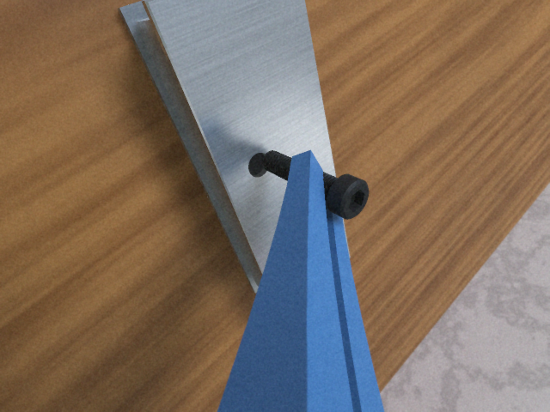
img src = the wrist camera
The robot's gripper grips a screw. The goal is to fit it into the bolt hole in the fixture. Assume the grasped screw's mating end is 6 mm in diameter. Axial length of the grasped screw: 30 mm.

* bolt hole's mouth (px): (259, 165)
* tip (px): (270, 160)
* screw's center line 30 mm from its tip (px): (356, 200)
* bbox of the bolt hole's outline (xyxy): [248, 152, 269, 177]
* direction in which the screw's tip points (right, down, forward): [-0.63, -0.39, 0.67]
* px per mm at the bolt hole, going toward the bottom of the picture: 3.6
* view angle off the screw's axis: 42.6°
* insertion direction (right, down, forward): [-0.61, -0.36, 0.71]
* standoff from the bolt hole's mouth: 2.6 mm
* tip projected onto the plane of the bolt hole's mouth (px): (264, 158)

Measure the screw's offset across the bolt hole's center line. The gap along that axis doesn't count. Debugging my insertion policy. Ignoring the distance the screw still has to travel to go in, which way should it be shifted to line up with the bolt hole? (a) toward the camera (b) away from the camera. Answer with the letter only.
a

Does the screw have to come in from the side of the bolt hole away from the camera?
Yes

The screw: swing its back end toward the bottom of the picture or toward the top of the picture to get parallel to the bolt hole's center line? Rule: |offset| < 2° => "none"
none

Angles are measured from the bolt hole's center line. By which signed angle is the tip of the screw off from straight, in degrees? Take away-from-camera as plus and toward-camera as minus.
-2.9°

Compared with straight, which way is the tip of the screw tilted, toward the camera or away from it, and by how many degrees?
Toward the camera, 2.9°
